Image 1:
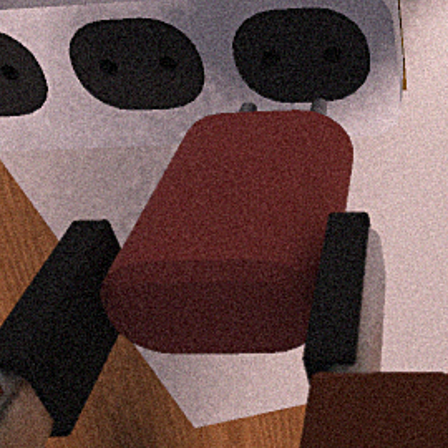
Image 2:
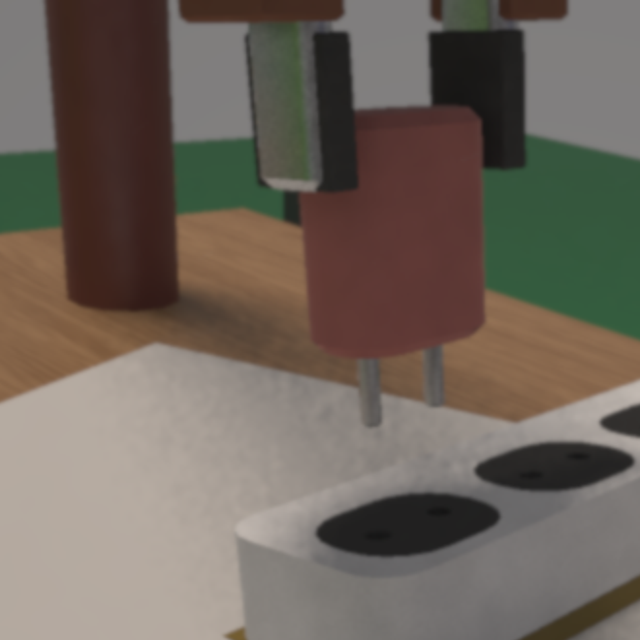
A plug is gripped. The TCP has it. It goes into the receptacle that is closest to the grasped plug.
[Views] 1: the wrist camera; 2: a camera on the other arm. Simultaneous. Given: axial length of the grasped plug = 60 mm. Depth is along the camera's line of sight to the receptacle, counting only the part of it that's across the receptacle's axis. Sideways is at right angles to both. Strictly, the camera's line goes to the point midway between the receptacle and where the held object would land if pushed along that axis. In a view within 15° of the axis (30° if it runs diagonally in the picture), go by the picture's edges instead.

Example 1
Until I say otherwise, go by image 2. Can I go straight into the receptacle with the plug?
Yes. It's lined up and straight, so slide it straight in.
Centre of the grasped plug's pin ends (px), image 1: [284, 105]
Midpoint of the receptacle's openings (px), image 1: [301, 57]
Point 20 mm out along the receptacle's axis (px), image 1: [287, 96]
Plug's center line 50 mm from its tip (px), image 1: [228, 268]
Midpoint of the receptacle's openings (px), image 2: [409, 522]
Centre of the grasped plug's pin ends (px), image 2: [404, 415]
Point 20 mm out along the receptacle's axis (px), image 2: [405, 433]
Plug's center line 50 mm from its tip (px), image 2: [392, 165]
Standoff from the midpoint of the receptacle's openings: 24.0 mm
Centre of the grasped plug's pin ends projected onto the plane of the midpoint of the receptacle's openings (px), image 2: [409, 522]
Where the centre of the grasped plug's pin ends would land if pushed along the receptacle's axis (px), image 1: [301, 57]
